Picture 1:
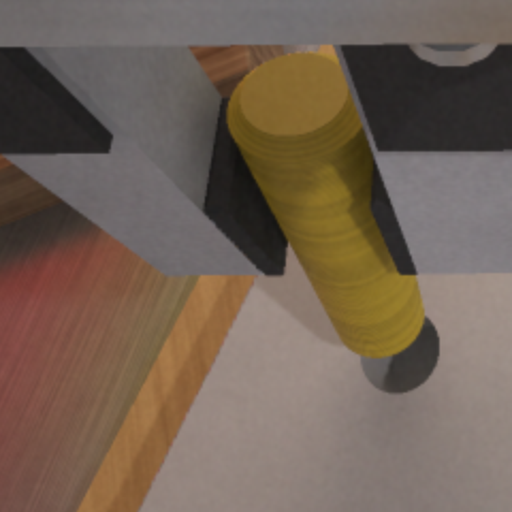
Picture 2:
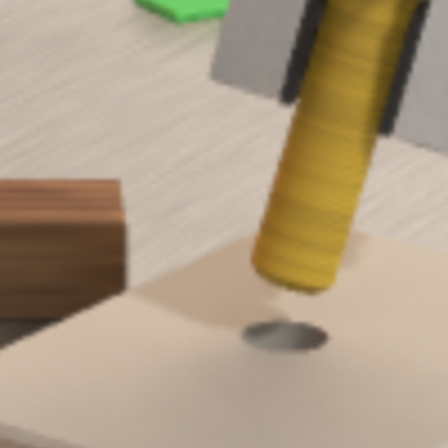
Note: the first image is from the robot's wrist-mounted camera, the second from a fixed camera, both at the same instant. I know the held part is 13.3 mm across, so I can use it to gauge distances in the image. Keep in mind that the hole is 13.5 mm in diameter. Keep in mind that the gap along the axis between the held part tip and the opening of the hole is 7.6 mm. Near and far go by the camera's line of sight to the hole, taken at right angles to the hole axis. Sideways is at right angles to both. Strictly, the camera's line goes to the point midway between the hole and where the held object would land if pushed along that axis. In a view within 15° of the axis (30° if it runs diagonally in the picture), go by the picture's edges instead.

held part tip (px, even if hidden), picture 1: [381, 320]
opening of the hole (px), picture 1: [399, 350]
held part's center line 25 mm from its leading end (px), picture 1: [351, 240]
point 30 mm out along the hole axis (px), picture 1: [306, 305]
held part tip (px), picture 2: [288, 283]
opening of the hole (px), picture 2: [284, 336]
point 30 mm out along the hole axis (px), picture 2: [285, 150]
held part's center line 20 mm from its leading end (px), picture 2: [325, 160]
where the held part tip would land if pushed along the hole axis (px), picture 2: [288, 329]
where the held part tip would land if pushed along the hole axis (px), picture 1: [400, 330]

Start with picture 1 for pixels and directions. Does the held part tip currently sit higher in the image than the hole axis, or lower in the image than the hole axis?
higher

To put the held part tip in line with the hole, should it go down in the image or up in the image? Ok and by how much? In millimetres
down, 2.8 mm

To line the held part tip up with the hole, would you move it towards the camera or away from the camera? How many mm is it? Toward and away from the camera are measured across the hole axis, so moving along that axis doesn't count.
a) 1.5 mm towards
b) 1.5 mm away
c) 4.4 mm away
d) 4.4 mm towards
a

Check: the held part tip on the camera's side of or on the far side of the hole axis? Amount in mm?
far side, 1.5 mm

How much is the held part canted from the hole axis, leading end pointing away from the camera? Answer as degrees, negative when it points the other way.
+8

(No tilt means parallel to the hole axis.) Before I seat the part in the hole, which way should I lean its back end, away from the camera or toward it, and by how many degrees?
Away from the camera, by 8 degrees.
